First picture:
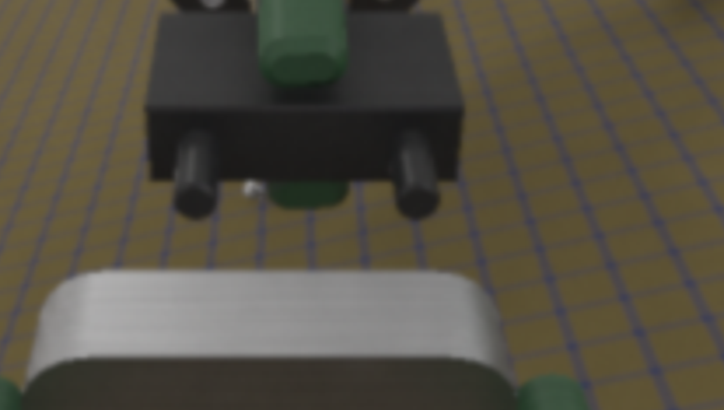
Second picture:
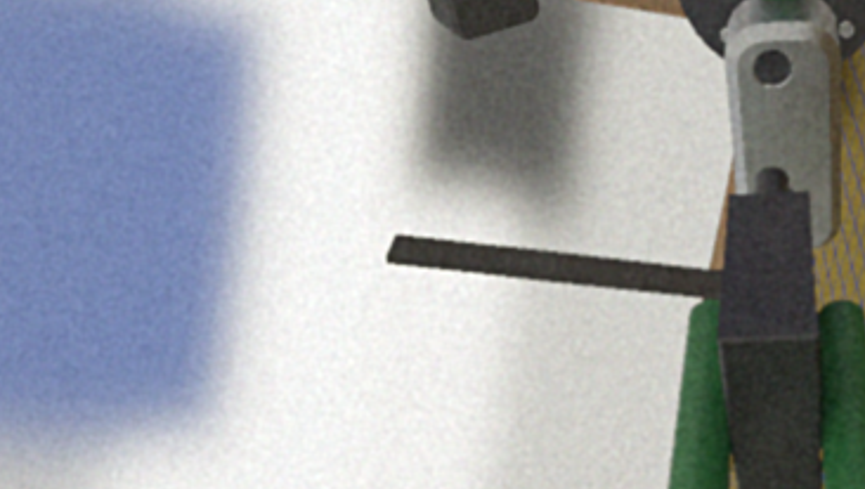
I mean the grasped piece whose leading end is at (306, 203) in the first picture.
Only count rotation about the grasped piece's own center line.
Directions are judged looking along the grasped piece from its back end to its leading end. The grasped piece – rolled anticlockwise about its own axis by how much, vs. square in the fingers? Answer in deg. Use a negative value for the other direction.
3
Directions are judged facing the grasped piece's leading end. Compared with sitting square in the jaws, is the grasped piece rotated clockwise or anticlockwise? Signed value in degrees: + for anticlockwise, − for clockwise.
-3
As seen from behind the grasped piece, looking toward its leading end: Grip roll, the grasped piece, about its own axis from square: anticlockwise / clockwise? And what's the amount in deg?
anticlockwise, 3°
